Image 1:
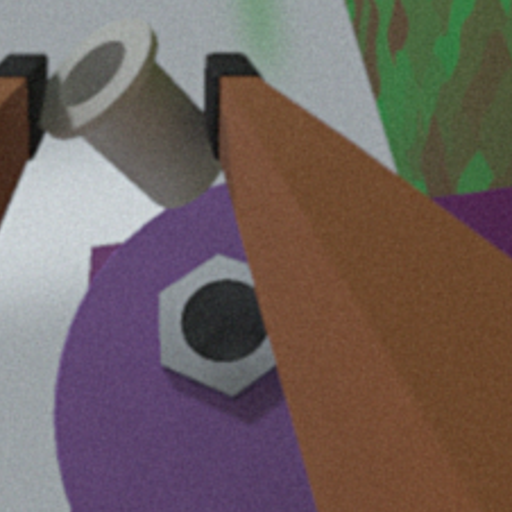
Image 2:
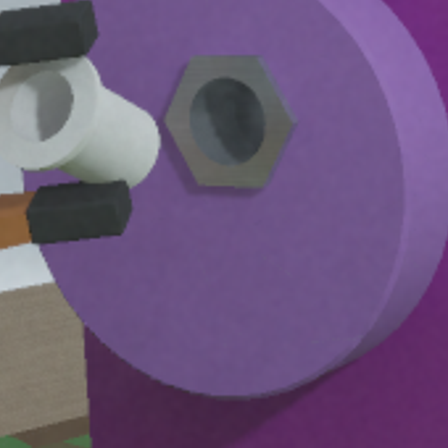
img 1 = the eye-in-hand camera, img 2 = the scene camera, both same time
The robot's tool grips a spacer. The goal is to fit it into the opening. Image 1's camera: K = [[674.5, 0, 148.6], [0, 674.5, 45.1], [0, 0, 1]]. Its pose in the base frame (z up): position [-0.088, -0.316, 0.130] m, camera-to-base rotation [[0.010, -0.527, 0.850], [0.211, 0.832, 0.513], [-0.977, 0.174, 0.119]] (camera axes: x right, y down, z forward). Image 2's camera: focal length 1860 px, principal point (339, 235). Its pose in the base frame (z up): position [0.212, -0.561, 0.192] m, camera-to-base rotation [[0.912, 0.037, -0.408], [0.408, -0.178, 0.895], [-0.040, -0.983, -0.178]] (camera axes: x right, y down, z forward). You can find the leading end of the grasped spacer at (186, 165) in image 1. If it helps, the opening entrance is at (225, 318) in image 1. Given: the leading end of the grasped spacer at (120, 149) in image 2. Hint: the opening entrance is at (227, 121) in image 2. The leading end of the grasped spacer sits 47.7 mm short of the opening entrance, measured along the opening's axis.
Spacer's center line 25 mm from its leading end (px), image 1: (104, 84)
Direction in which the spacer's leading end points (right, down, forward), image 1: [0.60, 0.65, 0.46]
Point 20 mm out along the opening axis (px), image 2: (179, 132)
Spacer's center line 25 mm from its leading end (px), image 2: (51, 112)
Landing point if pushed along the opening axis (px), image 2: (239, 121)
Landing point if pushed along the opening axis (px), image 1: (223, 305)

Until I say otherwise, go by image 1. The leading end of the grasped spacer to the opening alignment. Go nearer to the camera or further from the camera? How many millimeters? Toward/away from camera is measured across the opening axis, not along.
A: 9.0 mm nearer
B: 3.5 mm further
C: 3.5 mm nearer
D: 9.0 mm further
C

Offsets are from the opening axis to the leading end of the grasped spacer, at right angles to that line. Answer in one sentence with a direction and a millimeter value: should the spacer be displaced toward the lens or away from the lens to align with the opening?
It should be displaced 3.5 mm toward the lens.

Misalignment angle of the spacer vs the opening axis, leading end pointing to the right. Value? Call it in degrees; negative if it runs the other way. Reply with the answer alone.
24.6

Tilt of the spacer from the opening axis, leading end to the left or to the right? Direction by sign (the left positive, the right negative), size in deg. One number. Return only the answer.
-24.6

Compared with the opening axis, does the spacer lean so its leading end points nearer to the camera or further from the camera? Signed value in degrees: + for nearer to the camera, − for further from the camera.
4.4

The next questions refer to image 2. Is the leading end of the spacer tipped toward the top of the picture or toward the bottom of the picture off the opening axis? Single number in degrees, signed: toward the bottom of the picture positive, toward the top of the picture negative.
24.2

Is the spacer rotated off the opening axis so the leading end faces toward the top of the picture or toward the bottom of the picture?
Down

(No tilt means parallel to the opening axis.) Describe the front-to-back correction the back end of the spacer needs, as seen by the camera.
Leaning away from the camera
